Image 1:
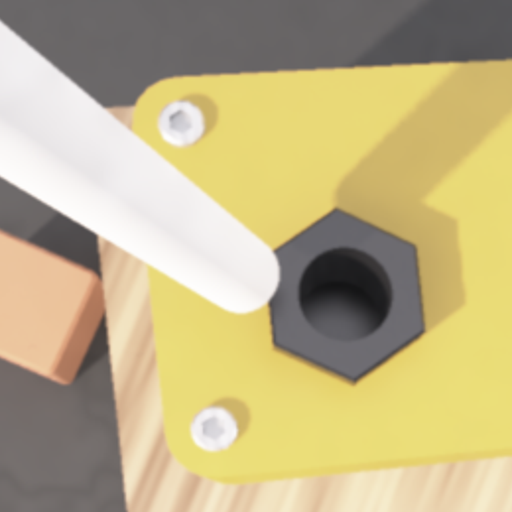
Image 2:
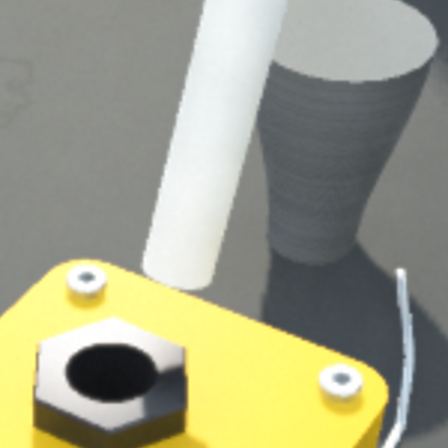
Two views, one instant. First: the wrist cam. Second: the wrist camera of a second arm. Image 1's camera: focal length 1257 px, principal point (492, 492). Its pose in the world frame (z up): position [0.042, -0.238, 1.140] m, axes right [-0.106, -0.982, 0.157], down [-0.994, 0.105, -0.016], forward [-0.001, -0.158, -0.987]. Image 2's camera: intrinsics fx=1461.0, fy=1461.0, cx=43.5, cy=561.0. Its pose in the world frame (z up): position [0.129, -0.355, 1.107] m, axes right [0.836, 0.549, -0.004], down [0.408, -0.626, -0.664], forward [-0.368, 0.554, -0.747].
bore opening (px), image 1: (345, 294)
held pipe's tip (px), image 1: (242, 274)
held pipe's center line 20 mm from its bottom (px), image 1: (174, 226)
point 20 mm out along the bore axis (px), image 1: (354, 258)
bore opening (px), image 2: (111, 371)
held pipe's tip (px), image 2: (176, 271)
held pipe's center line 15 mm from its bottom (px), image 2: (209, 145)
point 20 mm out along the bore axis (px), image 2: (116, 222)
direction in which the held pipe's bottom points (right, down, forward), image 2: [-0.18, 0.78, 0.60]
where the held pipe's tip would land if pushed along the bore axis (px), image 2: (172, 324)
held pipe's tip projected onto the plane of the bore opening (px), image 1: (244, 287)

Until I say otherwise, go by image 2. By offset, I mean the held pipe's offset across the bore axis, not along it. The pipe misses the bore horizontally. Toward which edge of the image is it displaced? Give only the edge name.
right

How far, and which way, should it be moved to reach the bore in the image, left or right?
7 mm left

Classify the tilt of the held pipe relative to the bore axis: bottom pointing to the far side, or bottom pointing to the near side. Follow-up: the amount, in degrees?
11.5° to the near side

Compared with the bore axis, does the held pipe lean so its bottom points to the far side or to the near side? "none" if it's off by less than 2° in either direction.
near side

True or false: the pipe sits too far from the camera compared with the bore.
True

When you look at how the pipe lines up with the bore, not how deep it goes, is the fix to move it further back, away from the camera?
No

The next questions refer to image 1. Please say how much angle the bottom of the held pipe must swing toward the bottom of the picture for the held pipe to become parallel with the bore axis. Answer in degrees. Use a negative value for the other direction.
-1.3
